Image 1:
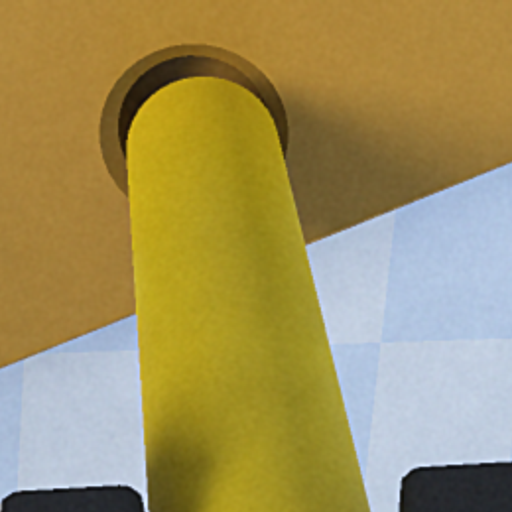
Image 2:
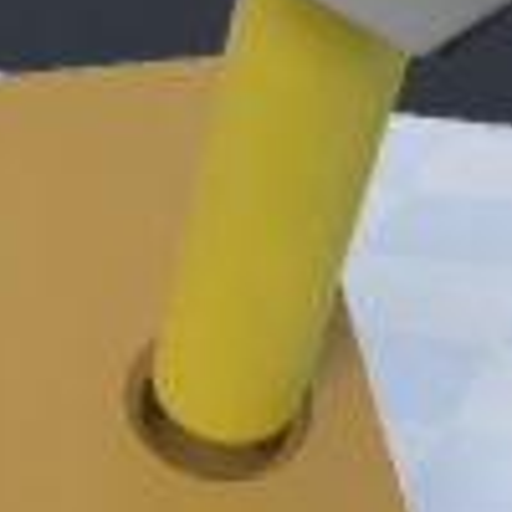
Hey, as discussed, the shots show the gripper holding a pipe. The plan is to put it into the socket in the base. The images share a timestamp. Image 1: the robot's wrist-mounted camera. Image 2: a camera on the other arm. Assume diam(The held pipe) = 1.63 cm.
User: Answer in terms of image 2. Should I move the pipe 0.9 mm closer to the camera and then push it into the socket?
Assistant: No. Tilt the pipe's back end 2.2° closer to the camera, pivoting on its tip. Then make that move, and push it straight in.
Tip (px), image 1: (203, 151)
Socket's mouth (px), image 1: (194, 136)
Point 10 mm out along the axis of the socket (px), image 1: (195, 174)
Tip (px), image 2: (228, 378)
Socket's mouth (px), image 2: (218, 400)
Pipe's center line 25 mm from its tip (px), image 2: (268, 230)
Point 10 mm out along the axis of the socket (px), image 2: (234, 347)
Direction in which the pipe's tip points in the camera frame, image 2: [-0.12, 0.47, 0.87]
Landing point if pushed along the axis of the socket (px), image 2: (223, 394)
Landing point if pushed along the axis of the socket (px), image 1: (202, 139)
